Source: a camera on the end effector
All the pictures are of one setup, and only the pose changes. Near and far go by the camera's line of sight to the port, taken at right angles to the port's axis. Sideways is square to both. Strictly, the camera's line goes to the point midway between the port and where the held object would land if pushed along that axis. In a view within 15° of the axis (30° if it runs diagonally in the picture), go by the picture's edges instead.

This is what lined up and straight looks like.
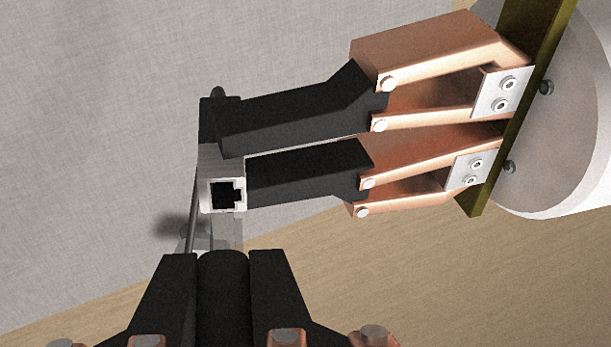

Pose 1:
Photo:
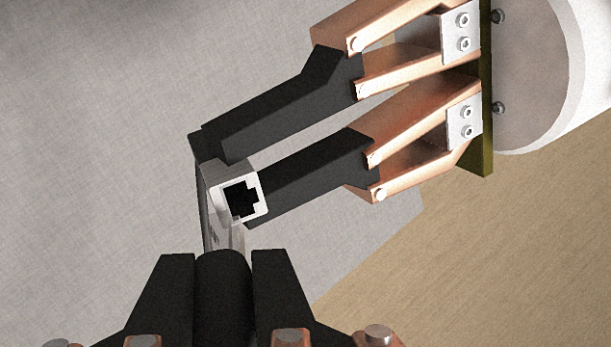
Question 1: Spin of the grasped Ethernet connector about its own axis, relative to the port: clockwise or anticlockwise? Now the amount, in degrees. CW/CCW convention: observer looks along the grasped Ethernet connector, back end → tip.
Anticlockwise, 4°

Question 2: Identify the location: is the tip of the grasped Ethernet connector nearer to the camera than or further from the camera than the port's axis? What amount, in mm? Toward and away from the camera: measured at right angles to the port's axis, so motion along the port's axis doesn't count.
Further, 3 mm

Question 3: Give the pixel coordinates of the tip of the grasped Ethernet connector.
(223, 224)

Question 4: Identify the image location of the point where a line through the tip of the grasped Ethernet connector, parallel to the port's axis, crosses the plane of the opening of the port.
(220, 218)

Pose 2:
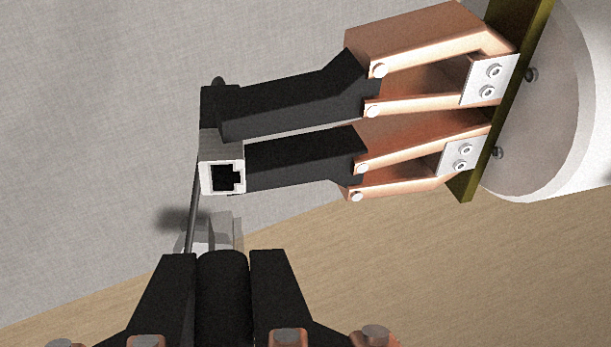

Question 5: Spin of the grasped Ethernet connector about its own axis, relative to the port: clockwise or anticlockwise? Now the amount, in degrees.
Anticlockwise, 5°

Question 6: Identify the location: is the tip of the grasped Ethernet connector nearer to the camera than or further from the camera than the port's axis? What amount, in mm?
Nearer, 2 mm

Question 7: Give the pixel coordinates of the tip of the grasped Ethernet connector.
(223, 224)

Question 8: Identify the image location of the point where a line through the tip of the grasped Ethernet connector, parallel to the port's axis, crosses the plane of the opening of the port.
(222, 174)

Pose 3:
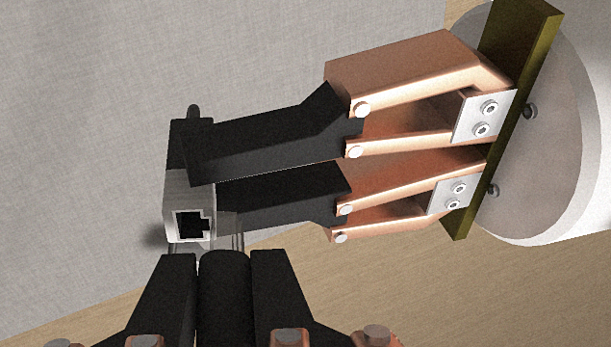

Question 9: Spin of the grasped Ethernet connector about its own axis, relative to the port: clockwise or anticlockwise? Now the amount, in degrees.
Clockwise, 10°

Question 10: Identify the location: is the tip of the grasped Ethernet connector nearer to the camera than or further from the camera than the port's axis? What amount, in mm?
Nearer, 1 mm

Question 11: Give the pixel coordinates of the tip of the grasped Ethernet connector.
(222, 224)

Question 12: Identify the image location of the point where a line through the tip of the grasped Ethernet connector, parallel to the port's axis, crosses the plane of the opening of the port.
(222, 222)

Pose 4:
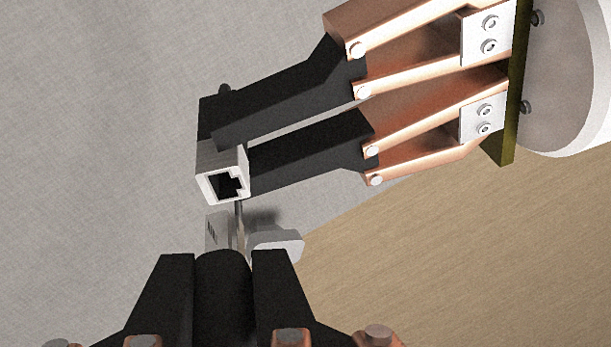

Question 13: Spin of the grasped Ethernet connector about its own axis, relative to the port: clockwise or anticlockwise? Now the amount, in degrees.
Anticlockwise, 2°

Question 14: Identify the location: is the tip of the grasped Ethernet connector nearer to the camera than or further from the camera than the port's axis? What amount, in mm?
Nearer, 5 mm

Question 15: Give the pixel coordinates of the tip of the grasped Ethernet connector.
(223, 224)

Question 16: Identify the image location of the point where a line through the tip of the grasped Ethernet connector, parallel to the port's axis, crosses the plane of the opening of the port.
(223, 176)

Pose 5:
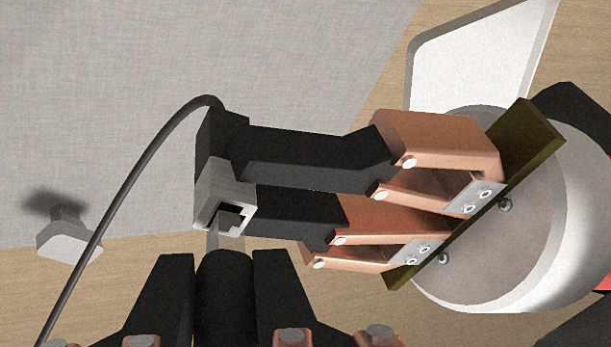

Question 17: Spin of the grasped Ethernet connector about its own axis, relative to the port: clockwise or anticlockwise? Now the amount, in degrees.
Anticlockwise, 4°

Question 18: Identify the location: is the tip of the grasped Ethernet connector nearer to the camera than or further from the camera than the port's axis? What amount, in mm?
Further, 1 mm

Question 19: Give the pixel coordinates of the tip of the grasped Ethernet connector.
(223, 224)

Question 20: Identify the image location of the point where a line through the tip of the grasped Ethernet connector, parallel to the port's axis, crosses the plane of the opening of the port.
(223, 220)
